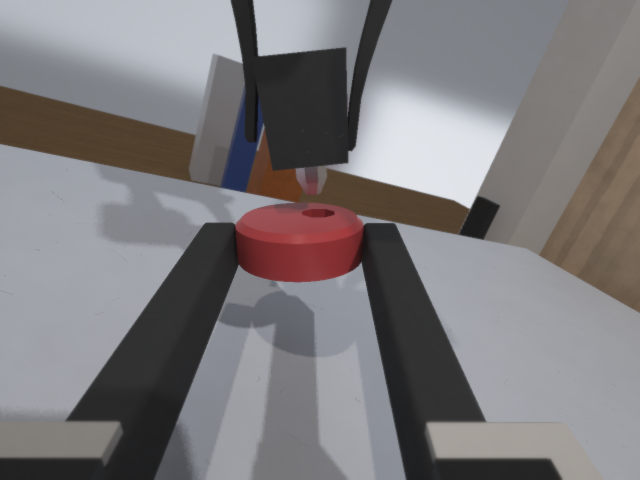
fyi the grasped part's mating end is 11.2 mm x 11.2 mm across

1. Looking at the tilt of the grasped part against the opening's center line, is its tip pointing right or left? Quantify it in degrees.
6 deg right
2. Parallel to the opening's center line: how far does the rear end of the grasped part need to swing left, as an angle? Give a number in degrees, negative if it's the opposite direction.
-6
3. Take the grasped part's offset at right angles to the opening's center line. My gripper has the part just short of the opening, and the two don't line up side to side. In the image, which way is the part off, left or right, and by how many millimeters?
Left, 1.8 mm
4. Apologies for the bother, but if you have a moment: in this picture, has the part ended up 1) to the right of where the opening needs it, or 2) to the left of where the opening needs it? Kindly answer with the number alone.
2
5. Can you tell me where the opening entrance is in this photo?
(318, 212)
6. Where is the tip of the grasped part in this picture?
(313, 193)
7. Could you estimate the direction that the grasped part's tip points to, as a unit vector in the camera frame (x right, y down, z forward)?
[0.10, 0.94, 0.32]
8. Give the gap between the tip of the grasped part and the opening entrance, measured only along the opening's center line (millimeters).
7.7
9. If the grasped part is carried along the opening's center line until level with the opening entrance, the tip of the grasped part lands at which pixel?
(313, 213)
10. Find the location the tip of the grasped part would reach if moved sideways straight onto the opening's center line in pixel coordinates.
(318, 193)
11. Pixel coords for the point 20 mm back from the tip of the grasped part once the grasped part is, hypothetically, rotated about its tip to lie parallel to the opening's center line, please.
(313, 139)
